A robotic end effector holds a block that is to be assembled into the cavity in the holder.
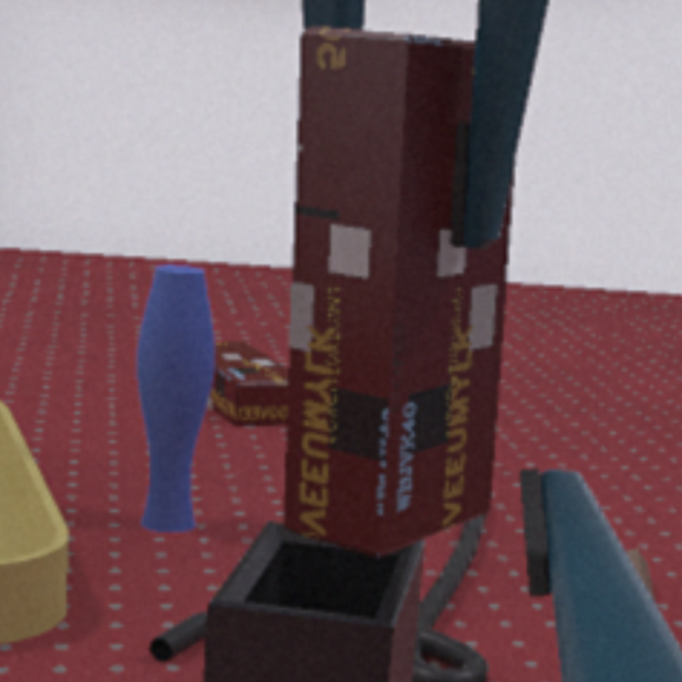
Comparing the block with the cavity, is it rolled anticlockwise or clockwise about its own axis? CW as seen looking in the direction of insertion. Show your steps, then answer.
Across its bottom, its midline runs from [349, 512] to [432, 535]
Matched to the cavity, that would run from [338, 519] to [441, 528]
So it's rolled about 28° clockwise
Answer: clockwise

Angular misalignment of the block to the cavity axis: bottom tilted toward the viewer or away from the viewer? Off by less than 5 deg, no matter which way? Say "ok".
ok

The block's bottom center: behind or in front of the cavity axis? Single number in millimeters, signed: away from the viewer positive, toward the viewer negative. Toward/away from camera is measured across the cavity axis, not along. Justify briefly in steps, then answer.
Bottom at [390, 523], cavity at [325, 567]
Gap along the axis ≈ 8.6 mm
Pushed straight in, it lands at [385, 579]
Its miss has a component of 7.5 px toward the viewer
Scale that way ≈ 2.45 px/mm
Offset = 7.5 / 2.45 = 3.1 mm
Answer: -3.1

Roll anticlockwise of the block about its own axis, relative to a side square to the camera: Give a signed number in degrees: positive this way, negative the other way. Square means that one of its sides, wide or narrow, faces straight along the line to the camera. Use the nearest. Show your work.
Across its bottom, its midline runs from [349, 512] to [432, 535]
Square to the camera, that would run from [338, 521] to [441, 526]
So it's rolled about 35° clockwise
Answer: -35

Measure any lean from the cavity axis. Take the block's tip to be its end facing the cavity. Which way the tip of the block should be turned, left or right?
It should be turned to the left.

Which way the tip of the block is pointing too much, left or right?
It points too much to the right.

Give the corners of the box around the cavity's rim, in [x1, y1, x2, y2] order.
[238, 529, 401, 612]

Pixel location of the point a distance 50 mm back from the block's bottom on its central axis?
[409, 169]

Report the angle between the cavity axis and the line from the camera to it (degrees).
69 deg

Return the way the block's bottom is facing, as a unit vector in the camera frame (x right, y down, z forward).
[-0.08, 0.96, 0.26]

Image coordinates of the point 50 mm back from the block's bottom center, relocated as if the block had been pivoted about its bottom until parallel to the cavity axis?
[422, 170]

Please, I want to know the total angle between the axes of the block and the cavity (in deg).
2 deg
